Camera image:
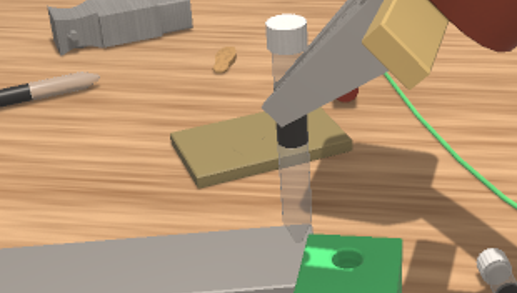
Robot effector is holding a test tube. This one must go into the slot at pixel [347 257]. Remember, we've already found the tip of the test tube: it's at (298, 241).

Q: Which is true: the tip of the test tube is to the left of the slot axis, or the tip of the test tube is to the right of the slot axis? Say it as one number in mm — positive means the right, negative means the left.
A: -13.8

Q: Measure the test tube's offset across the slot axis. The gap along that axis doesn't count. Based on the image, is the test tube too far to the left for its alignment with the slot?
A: Yes

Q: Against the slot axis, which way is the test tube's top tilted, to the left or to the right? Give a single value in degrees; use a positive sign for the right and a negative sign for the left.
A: 0
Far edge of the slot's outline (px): (346, 248)
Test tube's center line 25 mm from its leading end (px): (294, 167)
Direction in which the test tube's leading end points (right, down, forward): [0.04, 0.86, 0.52]
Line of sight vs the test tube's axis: 54 deg
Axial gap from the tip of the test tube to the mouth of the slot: 6.3 mm
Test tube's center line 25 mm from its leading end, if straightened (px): (294, 167)
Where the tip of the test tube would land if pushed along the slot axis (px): (299, 258)
